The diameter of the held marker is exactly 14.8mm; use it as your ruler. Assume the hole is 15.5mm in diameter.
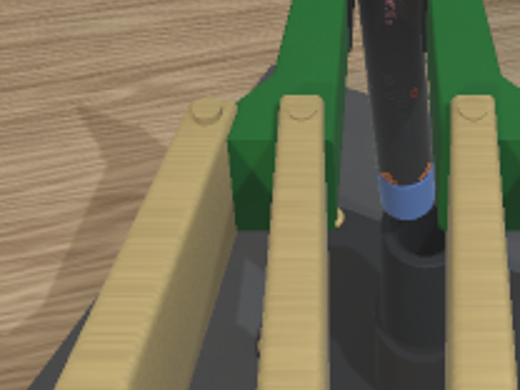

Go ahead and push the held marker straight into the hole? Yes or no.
No. Tilt the held marker's top 4° right, pivoting on its leading end. Move the held marker 4.5 mm right. Then push it straight in.
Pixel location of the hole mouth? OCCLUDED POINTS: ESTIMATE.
(424, 224)
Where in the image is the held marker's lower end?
(407, 196)
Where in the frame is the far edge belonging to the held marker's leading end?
(408, 175)
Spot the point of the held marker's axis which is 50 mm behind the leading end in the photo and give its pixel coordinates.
(394, 52)
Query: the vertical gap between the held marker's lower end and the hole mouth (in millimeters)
10.4 mm
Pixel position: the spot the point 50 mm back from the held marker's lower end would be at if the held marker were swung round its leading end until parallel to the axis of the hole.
(409, 48)
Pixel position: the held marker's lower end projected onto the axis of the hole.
(424, 197)
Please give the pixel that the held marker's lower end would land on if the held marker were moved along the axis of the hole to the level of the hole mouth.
(407, 224)
